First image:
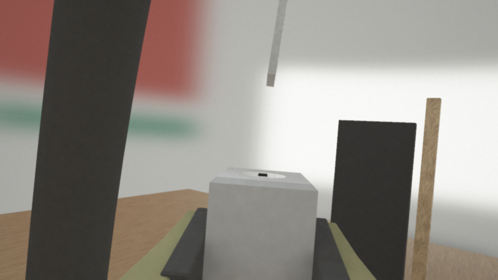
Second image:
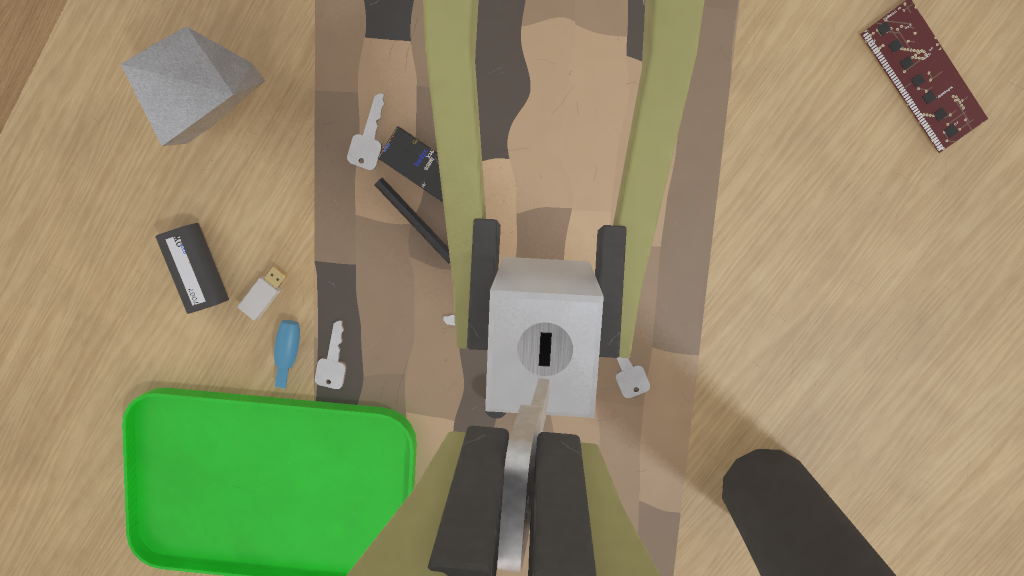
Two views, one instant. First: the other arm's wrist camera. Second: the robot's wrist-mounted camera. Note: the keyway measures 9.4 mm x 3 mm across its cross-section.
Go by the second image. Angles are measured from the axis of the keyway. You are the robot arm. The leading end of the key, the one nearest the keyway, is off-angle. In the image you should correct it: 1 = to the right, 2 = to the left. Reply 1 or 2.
2
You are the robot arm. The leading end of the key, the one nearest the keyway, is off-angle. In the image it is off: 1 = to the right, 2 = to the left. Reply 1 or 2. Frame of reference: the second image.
1
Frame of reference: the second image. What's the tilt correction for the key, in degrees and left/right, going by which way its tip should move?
4.8° left
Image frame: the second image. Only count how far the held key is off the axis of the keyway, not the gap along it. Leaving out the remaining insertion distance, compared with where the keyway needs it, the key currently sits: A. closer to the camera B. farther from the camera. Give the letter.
B
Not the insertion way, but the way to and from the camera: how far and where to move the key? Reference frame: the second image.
1.5 mm closer to the camera
